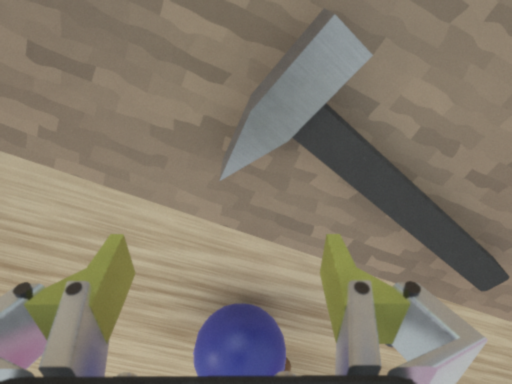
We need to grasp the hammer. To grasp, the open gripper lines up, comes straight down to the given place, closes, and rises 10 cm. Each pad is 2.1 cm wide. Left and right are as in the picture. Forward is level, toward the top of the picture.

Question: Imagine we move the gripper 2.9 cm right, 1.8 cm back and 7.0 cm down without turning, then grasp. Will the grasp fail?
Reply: Yes

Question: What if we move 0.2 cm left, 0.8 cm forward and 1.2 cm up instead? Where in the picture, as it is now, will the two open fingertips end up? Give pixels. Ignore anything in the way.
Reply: (106, 264) and (324, 264)

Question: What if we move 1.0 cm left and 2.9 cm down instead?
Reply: (127, 208) and (289, 208)

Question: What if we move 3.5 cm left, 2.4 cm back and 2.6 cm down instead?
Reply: (86, 250) and (236, 250)

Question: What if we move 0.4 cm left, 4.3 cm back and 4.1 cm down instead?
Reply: (162, 255) and (294, 255)

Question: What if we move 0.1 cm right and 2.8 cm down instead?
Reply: (152, 209) and (314, 209)

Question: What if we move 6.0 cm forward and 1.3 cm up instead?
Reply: (60, 120) and (360, 121)

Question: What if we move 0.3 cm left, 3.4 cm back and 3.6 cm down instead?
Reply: (158, 250) and (297, 249)

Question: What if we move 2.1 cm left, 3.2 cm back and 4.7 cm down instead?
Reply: (131, 234) and (264, 234)
